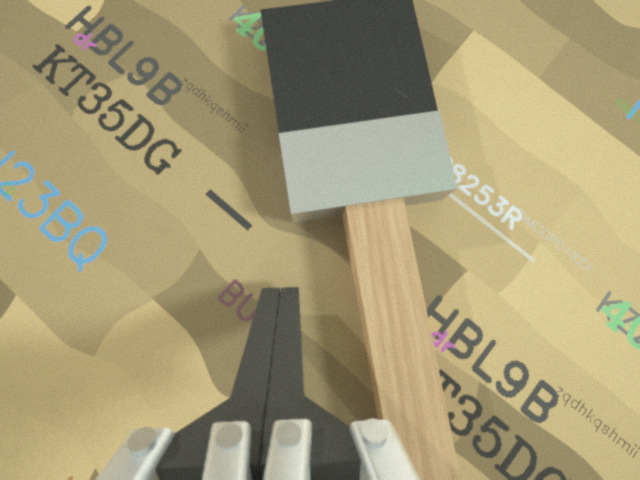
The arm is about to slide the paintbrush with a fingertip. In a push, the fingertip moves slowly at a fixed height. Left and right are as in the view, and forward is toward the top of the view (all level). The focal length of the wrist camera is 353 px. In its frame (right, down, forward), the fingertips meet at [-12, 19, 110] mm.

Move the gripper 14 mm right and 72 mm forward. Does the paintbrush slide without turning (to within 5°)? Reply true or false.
false

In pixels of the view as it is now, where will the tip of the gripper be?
[324, 87]

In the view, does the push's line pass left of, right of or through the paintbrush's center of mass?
Left of it
